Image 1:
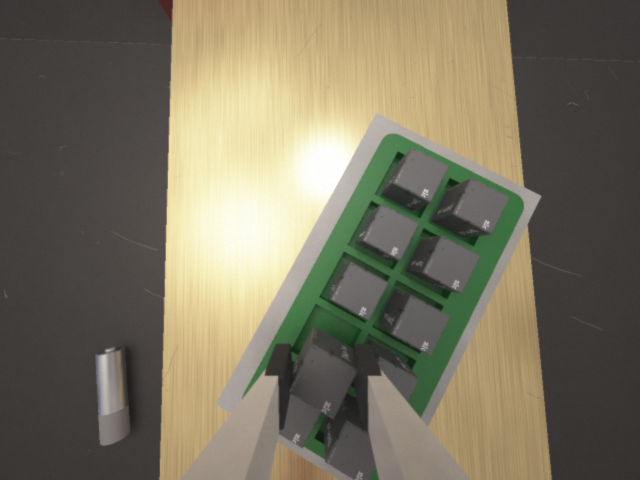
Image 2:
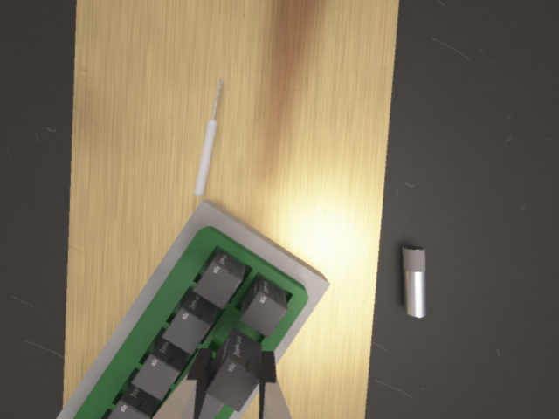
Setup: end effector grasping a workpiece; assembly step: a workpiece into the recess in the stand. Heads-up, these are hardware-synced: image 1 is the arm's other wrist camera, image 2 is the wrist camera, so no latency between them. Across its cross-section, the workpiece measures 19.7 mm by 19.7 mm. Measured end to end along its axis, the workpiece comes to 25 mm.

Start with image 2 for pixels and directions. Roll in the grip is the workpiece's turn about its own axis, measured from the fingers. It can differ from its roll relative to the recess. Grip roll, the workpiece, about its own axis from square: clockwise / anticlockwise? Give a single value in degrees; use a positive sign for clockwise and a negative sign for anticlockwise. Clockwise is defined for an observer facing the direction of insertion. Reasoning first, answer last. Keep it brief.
Across its leading end, its midline runs from (225, 341) to (251, 357)
Square in the fingers, that would run from (222, 348) to (254, 350)
So it's rolled about 29° clockwise
Answer: 29

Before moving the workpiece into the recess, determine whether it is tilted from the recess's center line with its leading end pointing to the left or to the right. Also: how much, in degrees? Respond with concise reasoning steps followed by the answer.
Leading end at (238, 349)
20 mm back along its center line: (234, 377)
If it were straight, that would be at (234, 376)
The difference has a component of 0.2 px to the right
At about 2.02 px/mm, that's 0.2 / 2.02 = 0.1 mm
Its rear end leans asin(0.1 / 20) = 0° that way
Answer: 0°

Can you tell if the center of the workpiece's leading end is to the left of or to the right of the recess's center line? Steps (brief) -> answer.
Leading end at (238, 349), recess at (237, 341)
Gap along the axis ≈ 11.9 mm
Pushed straight in, it lands at (240, 336)
Its miss has a component of 2.9 px to the right
Scale that way ≈ 1.58 px/mm
Offset = 2.9 / 1.58 = 1.8 mm
Answer: Right

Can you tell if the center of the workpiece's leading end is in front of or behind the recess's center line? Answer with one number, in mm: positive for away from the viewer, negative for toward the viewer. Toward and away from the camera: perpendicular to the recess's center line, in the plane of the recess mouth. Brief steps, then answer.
Image 2: leading end at (238, 349), recess at (237, 341)
Image 1: leading end at (322, 355), recess at (326, 340)
Let g be the gap along the axis, d the offset away from image 2's camera, and s the offset to the right in image 2
s ≈ 1.8 mm
In image 2 it looks 3.9 mm out along the axis: 0.56 g + 0.83 d - 0.01 s = 3.9
In image 1 it looks 6.4 mm out along the axis: 0.3 g - 0.94 d - 0.15 s = 6.4
Solving: g = 11.9 mm, d = -3.3 mm
Answer: -3.3

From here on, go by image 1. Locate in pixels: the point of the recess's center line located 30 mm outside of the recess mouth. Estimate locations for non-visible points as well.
(328, 365)

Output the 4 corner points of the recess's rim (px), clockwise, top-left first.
(315, 303), (362, 329), (337, 378), (290, 350)

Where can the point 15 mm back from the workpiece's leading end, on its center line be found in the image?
(322, 369)

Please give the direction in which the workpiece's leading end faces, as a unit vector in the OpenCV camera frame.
[0.03, 0.09, 1.00]

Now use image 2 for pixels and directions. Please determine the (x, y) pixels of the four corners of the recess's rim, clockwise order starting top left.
(230, 312), (266, 334), (243, 369), (207, 347)

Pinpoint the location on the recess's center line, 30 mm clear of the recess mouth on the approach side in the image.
(229, 379)

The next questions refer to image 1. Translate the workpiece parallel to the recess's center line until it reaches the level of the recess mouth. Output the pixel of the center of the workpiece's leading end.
(322, 346)
